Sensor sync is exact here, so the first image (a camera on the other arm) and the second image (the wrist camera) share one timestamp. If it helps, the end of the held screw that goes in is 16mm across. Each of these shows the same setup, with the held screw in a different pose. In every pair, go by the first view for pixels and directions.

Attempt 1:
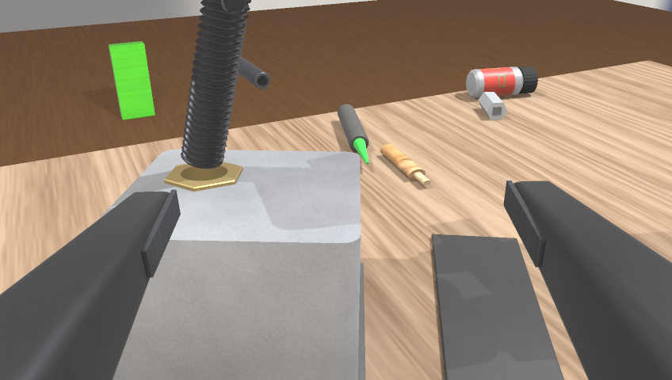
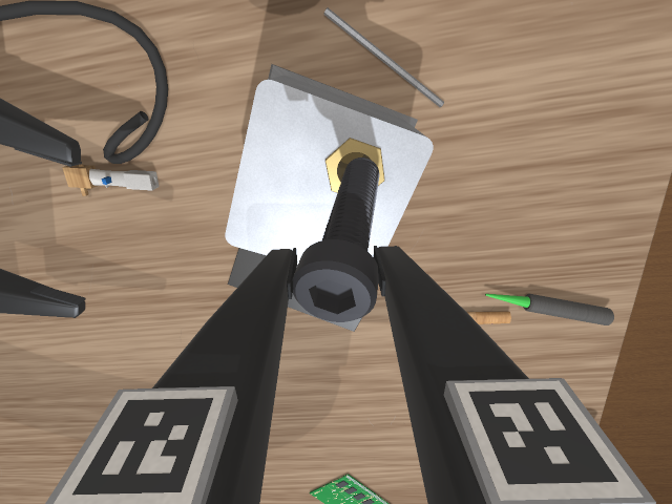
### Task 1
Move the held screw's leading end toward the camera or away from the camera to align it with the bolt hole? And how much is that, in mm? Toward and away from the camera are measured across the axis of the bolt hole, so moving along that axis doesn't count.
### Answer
Toward, 3 mm

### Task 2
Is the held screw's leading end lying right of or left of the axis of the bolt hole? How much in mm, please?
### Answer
0 mm

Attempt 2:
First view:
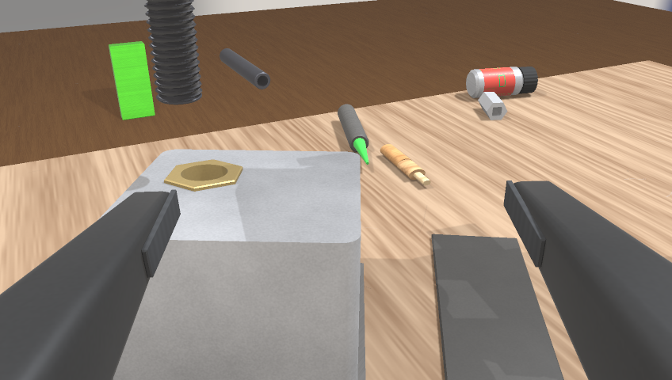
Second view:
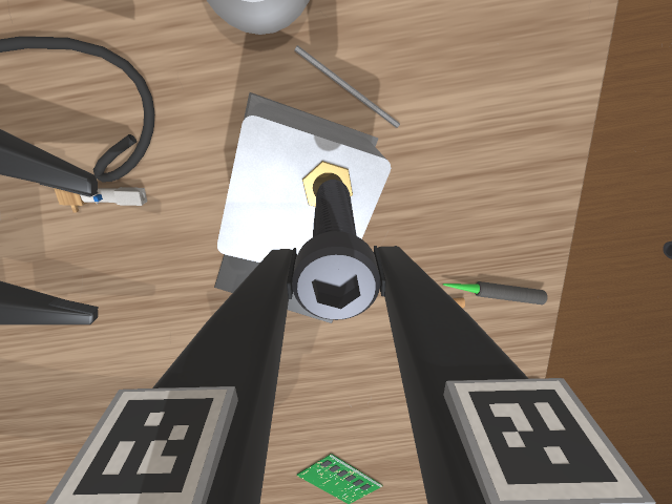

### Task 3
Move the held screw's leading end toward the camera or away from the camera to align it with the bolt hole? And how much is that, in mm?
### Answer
0 mm

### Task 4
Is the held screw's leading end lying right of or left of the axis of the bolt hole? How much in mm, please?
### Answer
Left, 6 mm

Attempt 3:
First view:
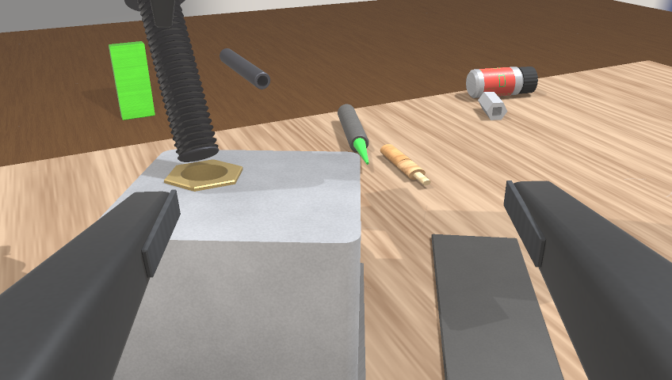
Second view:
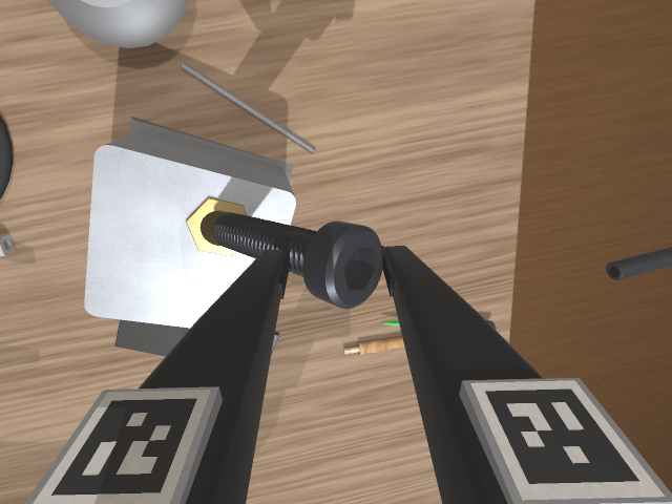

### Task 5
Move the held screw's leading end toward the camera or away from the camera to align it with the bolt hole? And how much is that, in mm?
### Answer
Toward, 4 mm

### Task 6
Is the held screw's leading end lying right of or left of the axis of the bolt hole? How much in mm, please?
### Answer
Left, 1 mm

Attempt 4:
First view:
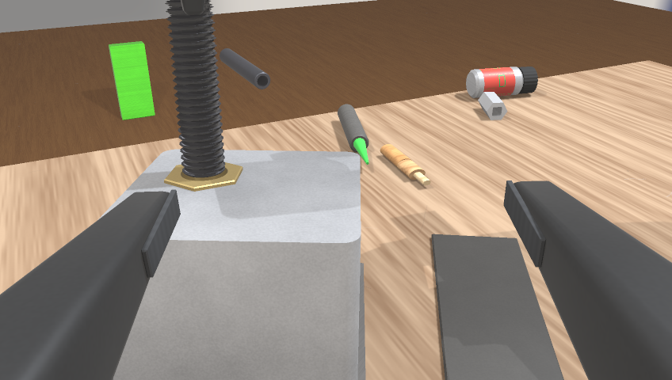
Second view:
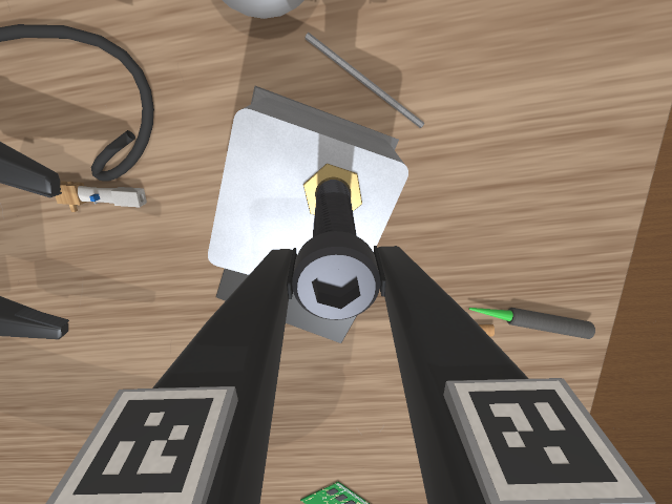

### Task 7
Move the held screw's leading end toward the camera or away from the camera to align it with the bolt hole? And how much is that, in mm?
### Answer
0 mm

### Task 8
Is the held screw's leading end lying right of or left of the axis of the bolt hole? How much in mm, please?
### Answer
0 mm
